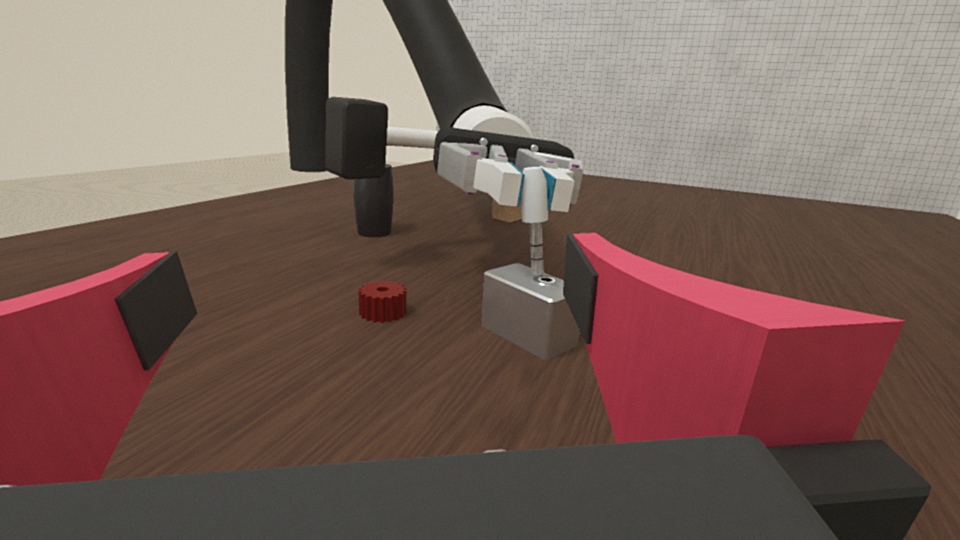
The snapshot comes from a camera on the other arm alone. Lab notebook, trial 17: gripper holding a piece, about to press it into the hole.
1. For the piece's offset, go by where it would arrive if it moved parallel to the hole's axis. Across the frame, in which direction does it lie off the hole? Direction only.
left
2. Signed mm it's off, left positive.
4.8 mm
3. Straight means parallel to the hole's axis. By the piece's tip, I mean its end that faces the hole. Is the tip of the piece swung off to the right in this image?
Yes.
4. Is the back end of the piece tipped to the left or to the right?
left
